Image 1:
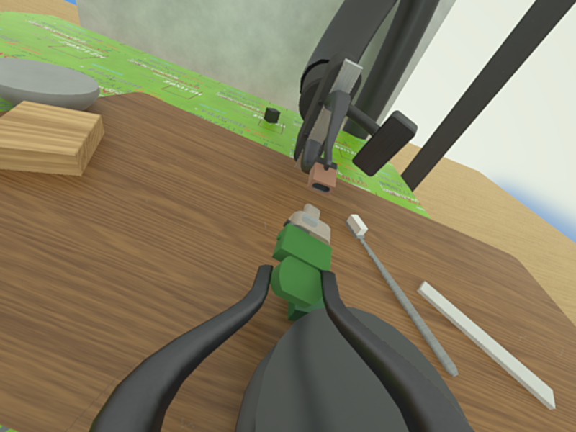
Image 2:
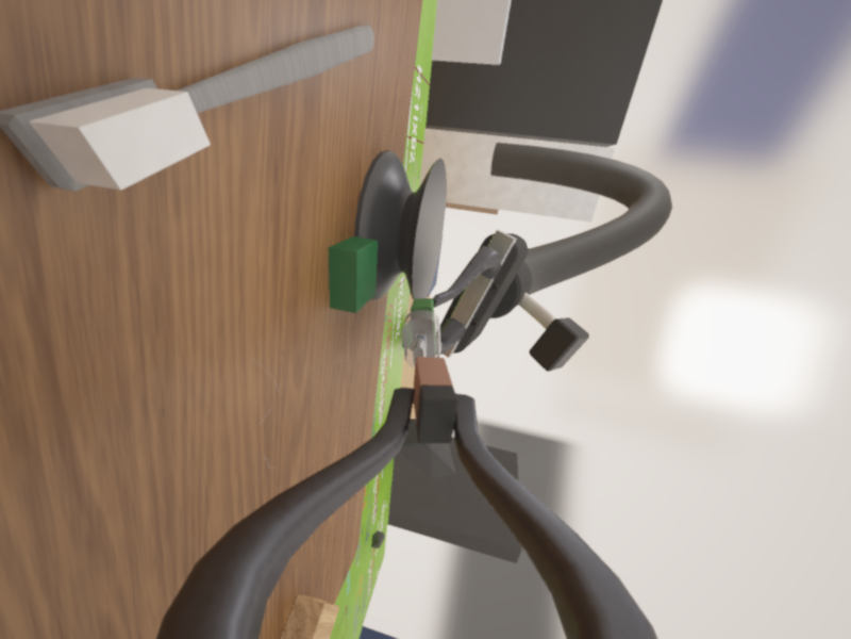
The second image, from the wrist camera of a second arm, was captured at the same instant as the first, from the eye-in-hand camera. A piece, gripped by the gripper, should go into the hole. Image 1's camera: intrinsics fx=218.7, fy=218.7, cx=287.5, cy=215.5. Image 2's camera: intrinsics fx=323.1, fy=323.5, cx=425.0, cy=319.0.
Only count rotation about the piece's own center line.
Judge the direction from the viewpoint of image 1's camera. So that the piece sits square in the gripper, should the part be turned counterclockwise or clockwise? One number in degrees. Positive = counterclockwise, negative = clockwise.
28
